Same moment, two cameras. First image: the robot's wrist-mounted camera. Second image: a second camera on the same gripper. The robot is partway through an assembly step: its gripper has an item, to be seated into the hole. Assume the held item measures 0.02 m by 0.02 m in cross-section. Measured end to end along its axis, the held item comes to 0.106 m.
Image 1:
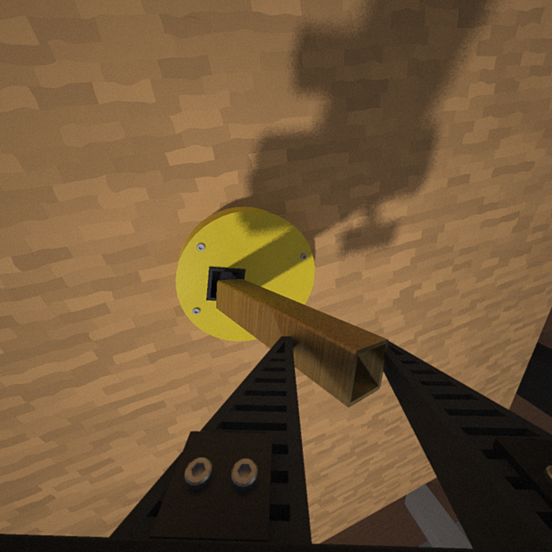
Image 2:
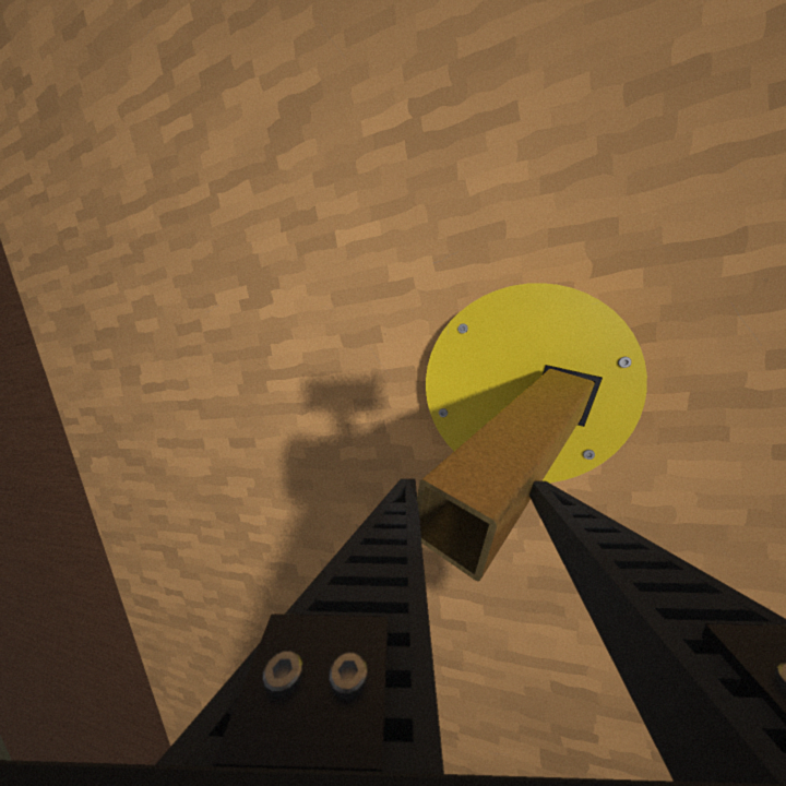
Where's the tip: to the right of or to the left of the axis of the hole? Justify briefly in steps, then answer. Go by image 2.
Tip at (564, 394), hole at (565, 396)
Gap along the axis ≈ 8.6 mm
Pushed straight in, it lands at (562, 390)
Its miss has a component of 3.7 px to the left
Scale that way ≈ 2.27 px/mm
Offset = 3.7 / 2.27 = 1.6 mm
Answer: Left
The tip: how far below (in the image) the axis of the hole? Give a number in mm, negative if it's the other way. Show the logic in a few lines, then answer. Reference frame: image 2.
Tip at (564, 394), hole at (565, 396)
Gap along the axis ≈ 8.6 mm
Pushed straight in, it lands at (562, 390)
Its miss has a component of 5.6 px toward the top of the picture
Scale that way ≈ 2.0 px/mm
Offset = 5.6 / 2.0 = 2.8 mm
Answer: -2.8
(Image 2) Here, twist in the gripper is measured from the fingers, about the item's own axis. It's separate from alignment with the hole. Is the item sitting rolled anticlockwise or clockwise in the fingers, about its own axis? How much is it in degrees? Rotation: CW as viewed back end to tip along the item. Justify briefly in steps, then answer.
Across its tip, its midline runs from (542, 387) to (587, 401)
Square in the fingers, that would run from (542, 389) to (588, 399)
So it's rolled about 6° clockwise
Answer: Clockwise, 6°
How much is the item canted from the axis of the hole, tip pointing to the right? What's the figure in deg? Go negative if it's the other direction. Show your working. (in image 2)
Tip at (564, 394)
50 mm back along its center line: (528, 436)
If it were straight, that would be at (582, 428)
The difference has a component of 51.5 px to the left
At about 3.21 px/mm, that's 51.5 / 3.21 = 16.0 mm
Its back end leans asin(16.0 / 50) = 19° that way, so its tip points to the right
Answer: 19
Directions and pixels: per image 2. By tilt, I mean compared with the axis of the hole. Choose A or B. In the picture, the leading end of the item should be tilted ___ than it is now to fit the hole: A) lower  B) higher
A
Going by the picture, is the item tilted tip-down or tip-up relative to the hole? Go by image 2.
tip-up
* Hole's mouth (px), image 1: (226, 285)
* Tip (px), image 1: (230, 293)
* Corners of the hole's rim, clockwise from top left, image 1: (212, 270), (242, 272), (238, 298), (210, 297)
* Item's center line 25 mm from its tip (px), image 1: (248, 303)
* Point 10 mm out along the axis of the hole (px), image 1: (227, 291)
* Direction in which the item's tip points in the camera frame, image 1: [-0.59, -0.19, 0.78]
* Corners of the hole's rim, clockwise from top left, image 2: (549, 370), (595, 381), (580, 421), (536, 409)
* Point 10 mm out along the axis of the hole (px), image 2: (567, 401)
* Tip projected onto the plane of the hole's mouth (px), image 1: (228, 288)
